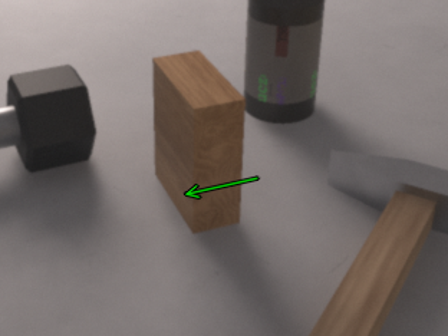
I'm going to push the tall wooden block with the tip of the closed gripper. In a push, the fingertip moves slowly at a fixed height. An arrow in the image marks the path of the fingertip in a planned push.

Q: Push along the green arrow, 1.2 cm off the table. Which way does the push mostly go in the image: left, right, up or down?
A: left

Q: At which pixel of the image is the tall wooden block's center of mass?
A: (196, 140)

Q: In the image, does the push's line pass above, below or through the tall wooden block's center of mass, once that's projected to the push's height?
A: Below it

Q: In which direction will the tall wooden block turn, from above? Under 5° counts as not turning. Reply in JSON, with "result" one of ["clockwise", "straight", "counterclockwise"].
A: {"result": "clockwise"}
